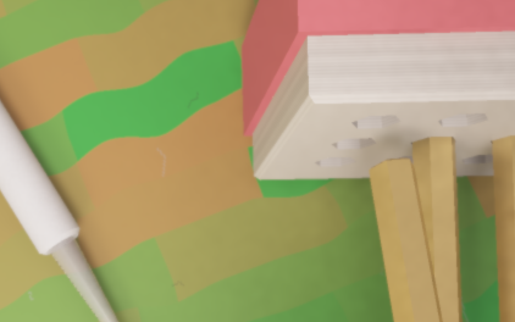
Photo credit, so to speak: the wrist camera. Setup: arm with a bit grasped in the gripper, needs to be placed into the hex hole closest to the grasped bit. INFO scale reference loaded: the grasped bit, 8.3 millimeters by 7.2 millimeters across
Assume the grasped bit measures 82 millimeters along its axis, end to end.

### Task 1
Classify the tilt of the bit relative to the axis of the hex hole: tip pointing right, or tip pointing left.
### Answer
left

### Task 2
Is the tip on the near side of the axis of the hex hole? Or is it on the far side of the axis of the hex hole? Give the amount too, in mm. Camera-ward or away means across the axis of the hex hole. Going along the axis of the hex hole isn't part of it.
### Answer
far side, 3 mm

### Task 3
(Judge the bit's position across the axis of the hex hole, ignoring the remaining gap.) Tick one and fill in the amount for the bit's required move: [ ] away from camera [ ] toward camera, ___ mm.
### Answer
Toward camera, 3 mm

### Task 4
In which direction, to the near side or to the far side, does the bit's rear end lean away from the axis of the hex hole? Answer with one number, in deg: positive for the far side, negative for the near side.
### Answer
-11

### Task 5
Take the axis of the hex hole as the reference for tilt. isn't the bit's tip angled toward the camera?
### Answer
no

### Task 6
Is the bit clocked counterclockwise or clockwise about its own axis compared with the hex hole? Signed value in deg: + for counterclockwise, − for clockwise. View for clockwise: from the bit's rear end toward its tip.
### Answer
-1
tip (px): [391, 166]
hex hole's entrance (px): [376, 122]
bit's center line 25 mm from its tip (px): [414, 297]
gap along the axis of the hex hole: 8 mm
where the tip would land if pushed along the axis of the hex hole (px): [389, 125]
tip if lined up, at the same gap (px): [377, 163]
